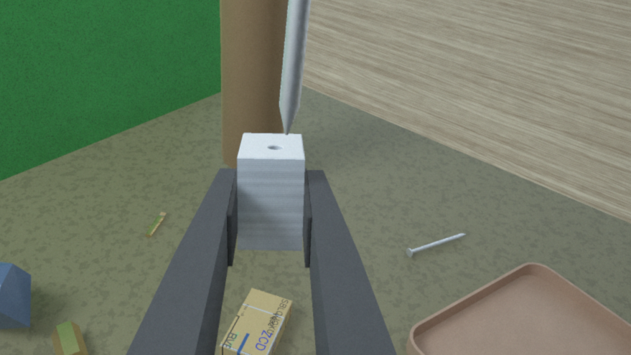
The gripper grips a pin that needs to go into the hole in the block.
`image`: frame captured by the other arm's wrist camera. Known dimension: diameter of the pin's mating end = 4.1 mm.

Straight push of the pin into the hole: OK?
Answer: Not yet. Swing the pin's tail end 4° left and 6° farther from the camera, pivoting on its tip. Shift the pin 2.7 mm left and 71.3 mm farther from the camera. Then guide it straight in.
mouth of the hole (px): (275, 147)
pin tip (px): (286, 134)
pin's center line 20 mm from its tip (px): (296, 35)
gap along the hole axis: 24.8 mm
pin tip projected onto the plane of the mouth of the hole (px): (284, 245)
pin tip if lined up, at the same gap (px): (276, 75)
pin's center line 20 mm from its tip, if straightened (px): (288, 33)
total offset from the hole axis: 71.3 mm
